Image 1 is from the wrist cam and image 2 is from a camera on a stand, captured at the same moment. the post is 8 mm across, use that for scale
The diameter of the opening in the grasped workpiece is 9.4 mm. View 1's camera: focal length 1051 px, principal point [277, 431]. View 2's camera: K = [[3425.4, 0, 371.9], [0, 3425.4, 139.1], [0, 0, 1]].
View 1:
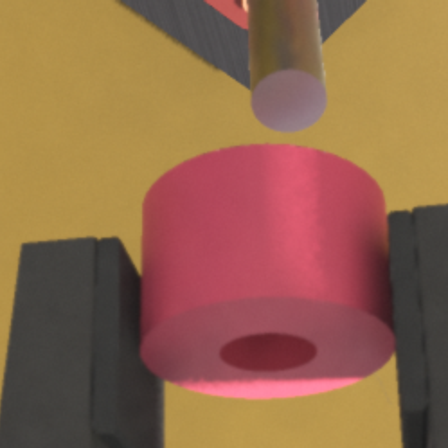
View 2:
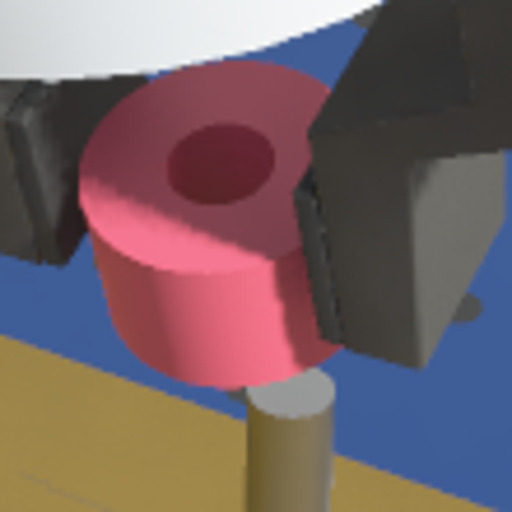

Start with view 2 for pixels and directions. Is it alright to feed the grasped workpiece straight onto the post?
Not yet. Swing the grasped workpiece's back end 9° right and 13° away from the camera, pivoting on its leading end. Move the grasped workpiece 4 mm right and 1 mm away from the camera. Then slide it straight on.
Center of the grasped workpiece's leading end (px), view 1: [263, 212]
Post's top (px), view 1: [289, 101]
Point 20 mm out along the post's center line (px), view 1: [299, 239]
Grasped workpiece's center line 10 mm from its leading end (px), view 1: [266, 302]
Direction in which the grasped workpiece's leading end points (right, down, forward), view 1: [-0.03, -0.95, 0.32]
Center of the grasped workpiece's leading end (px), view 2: [245, 281]
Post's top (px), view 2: [291, 390]
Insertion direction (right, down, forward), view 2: [-0.04, 0.83, 0.56]
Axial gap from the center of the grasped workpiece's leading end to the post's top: 13 mm
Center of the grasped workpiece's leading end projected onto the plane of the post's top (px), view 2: [242, 396]
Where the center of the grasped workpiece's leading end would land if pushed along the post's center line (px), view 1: [259, 127]
